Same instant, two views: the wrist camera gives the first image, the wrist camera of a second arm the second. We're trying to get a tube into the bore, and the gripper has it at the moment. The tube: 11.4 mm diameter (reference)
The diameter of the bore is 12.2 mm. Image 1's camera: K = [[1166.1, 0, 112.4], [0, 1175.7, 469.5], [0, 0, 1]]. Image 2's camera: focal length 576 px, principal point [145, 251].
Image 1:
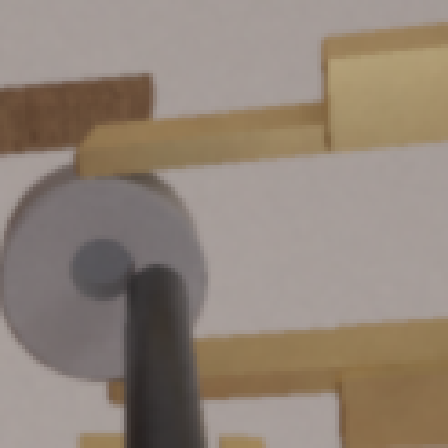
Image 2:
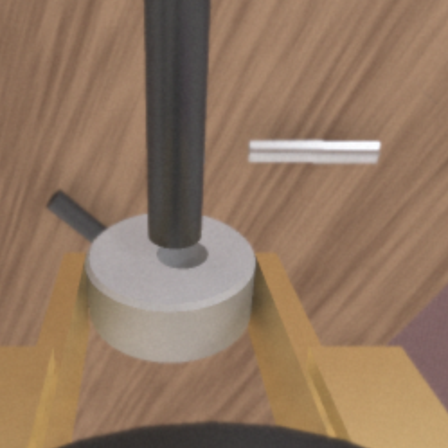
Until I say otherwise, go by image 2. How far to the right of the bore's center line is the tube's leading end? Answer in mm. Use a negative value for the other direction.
-1.7
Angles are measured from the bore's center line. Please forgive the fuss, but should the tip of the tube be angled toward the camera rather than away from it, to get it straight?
No
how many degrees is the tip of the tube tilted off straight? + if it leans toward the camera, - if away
+2°
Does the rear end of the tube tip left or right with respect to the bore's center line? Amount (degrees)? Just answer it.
0°
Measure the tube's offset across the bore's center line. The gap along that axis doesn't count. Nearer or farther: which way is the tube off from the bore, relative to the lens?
Nearer
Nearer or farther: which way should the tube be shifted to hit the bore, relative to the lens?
Farther
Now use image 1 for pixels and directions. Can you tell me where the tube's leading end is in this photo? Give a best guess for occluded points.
[156, 295]
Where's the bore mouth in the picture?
[102, 270]
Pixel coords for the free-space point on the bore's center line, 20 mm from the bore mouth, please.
[104, 307]
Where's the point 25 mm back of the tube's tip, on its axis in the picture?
[159, 347]
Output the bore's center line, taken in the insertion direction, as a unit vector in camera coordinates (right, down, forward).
[-0.02, -0.47, 0.88]
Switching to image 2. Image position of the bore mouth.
[182, 253]
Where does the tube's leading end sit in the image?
[174, 234]
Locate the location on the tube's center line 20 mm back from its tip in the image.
[175, 145]
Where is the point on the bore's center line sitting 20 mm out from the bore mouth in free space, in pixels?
[183, 177]
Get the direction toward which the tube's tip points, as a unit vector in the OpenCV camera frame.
[0.02, 0.84, 0.54]
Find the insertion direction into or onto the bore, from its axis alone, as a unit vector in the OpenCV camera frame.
[0.03, 0.82, 0.57]
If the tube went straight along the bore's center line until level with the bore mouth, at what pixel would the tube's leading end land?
[174, 277]
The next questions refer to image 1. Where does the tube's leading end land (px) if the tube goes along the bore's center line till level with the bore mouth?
[153, 275]
